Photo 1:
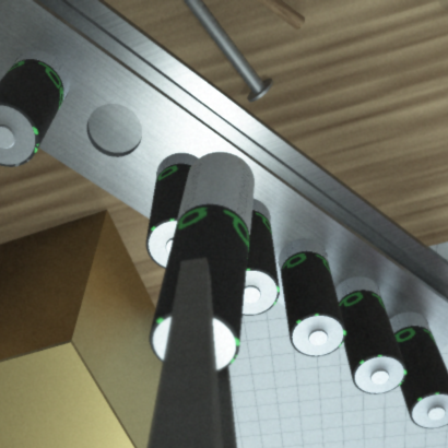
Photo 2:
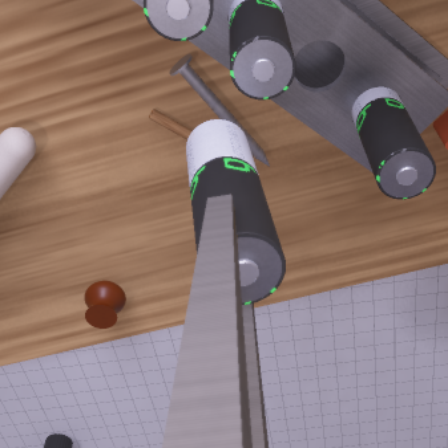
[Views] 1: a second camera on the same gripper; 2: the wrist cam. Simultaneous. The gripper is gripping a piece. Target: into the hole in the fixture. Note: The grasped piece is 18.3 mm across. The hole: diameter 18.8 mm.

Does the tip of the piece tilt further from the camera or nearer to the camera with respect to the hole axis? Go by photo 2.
Further
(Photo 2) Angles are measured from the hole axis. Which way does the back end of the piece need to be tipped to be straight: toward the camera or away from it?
The back end needs to be tipped away from the camera.
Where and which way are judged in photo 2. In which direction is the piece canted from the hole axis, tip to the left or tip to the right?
Left
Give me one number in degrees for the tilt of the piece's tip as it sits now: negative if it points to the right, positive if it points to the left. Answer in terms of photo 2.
+6°
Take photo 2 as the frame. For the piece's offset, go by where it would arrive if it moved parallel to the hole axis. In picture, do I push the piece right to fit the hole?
Yes
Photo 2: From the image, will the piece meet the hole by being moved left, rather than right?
No
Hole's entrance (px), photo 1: x=114, y=130
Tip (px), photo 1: x=221, y=181
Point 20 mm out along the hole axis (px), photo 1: x=107, y=154
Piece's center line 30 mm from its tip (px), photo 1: x=210, y=244
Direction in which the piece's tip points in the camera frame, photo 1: [0.10, -0.65, 0.75]
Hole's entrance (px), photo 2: x=319, y=66
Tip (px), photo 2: x=217, y=148
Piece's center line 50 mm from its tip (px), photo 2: x=235, y=234
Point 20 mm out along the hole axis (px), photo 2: x=326, y=89
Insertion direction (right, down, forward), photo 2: [-0.01, -0.59, 0.80]
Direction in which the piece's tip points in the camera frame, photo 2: [-0.10, -0.53, 0.84]
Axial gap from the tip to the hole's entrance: 50.7 mm
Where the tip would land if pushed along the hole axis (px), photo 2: x=218, y=82
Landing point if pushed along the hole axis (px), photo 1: x=219, y=115
